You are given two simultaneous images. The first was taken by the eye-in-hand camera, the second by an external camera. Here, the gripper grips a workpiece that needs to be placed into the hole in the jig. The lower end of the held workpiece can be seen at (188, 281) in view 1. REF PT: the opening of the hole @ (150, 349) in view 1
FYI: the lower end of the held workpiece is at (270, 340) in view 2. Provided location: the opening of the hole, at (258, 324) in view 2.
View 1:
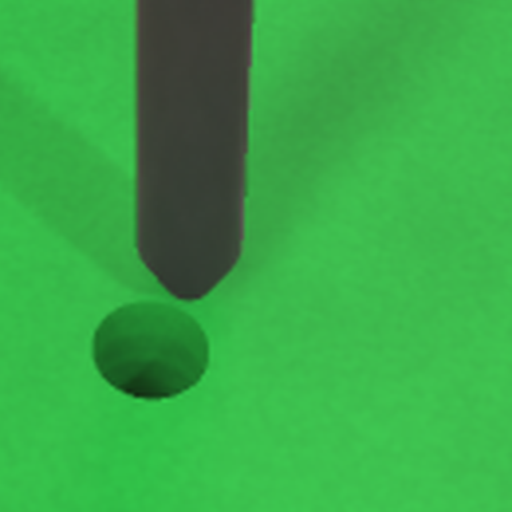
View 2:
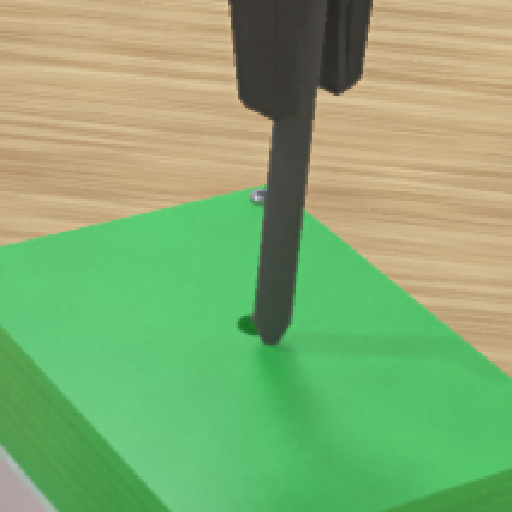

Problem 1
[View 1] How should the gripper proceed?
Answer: Swing the workpiece's top 3° right, pivoting on its lower end. Move the workpiece 2 mm left and 5 mm toward the camera. Then guide it straight in.
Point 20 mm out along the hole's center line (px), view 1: (169, 145)
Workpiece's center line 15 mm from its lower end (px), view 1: (192, 129)
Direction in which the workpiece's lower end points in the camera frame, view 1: [0.01, 0.74, 0.67]
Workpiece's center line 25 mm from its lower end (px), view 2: (283, 210)
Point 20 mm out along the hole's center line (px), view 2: (264, 223)
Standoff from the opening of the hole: 0 mm
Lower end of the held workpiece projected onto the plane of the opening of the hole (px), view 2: (270, 341)
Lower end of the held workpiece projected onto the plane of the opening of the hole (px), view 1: (188, 283)
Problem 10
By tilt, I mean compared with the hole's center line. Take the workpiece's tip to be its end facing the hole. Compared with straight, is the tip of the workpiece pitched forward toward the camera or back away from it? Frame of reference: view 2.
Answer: The tip is pitched forward toward the camera.
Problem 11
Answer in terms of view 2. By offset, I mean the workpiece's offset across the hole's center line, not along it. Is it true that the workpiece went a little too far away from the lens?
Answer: No
